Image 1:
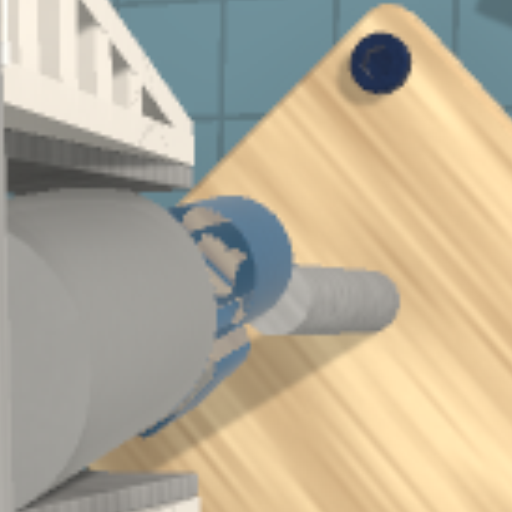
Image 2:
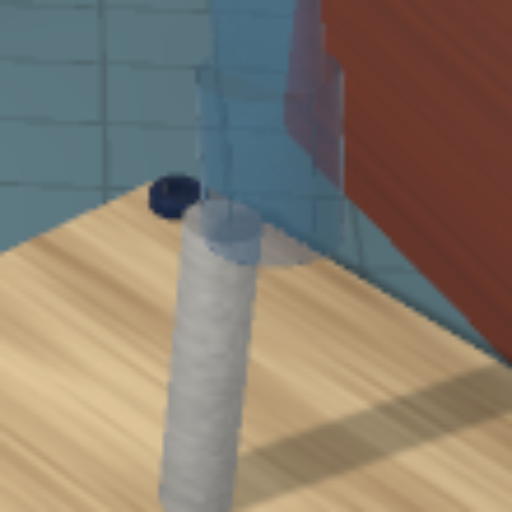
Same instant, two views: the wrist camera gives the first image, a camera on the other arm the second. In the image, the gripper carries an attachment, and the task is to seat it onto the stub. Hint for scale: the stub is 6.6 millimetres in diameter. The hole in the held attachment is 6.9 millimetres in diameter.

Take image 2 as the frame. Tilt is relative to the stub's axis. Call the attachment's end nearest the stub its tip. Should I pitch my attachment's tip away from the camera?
Yes.

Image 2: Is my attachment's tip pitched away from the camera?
No.

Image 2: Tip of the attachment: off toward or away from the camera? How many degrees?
Toward, 6°

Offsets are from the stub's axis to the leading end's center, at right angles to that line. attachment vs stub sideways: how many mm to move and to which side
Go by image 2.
4.3 mm, left

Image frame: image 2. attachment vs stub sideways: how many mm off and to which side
4.3 mm, right

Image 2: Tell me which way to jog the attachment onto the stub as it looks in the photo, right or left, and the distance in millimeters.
Left, 4.3 millimeters

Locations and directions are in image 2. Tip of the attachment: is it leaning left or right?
Right.

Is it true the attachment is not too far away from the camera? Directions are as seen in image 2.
Yes

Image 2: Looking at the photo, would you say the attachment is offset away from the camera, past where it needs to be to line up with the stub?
No

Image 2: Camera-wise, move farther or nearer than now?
Farther
